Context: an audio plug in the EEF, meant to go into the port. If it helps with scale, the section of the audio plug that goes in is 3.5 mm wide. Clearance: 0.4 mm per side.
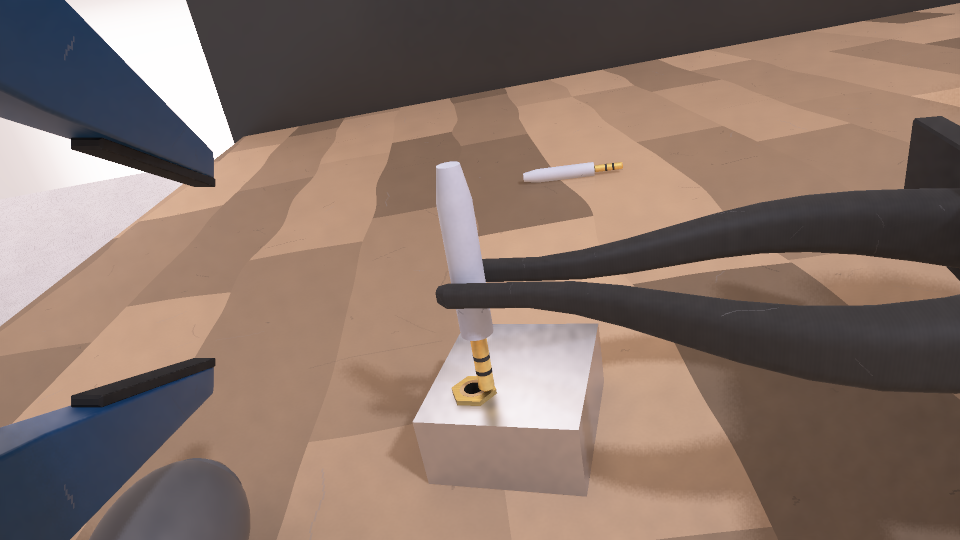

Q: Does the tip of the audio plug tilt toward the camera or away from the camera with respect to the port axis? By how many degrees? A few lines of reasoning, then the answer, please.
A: If it were straight, the audio plug would be seen about 55° from end-on
It's seen about 55° from end-on
Its rear end leans 55 - 55 = 0°
Final answer: 0 deg
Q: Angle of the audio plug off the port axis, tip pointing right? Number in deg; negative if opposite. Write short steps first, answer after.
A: Tip at (486, 388)
30 mm back along its center line: (464, 262)
If it were straight, that would be at (462, 263)
The difference has a component of 2.7 px right
At about 5.09 px/mm, that's 2.7 / 5.09 = 0.5 mm
Its rear end leans asin(0.5 / 30) = 1° that way, so its tip points left
Final answer: -1
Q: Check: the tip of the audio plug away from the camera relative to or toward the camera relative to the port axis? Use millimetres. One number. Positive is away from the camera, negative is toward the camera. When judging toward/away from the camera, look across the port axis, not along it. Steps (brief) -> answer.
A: Tip at (486, 388), port at (473, 388)
Gap along the axis ≈ 0.6 mm
Pushed straight in, it lands at (487, 390)
Its miss has a component of 4.9 px toward the camera
Scale that way ≈ 2.7 px/mm
Offset = 4.9 / 2.7 = 1.8 mm
Final answer: -1.8
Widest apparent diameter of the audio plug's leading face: 11 px
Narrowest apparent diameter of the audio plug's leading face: 6 px
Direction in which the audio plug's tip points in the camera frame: [0.15, 0.90, 0.41]
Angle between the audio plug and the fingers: 90 deg
